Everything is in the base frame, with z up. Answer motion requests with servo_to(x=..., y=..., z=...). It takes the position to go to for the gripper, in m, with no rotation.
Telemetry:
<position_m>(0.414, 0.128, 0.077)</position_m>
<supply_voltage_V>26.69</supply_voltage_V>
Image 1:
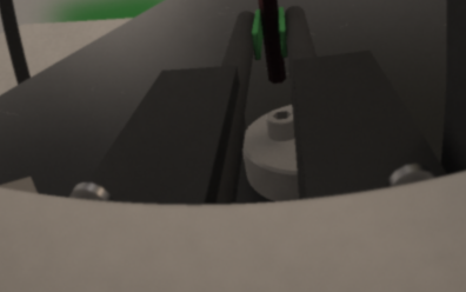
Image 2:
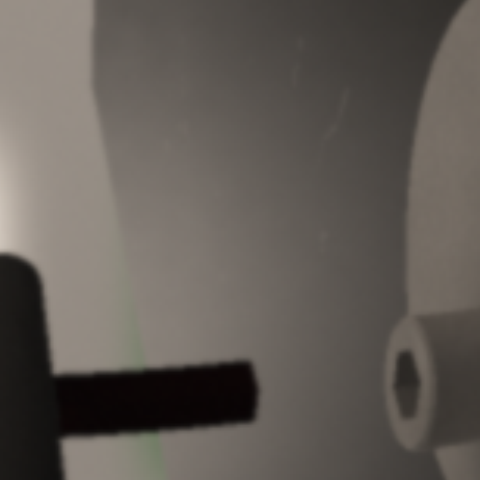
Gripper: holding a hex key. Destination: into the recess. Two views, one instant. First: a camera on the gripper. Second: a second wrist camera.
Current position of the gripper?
(0.414, 0.128, 0.077)
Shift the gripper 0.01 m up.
servo_to(x=0.414, y=0.128, z=0.087)
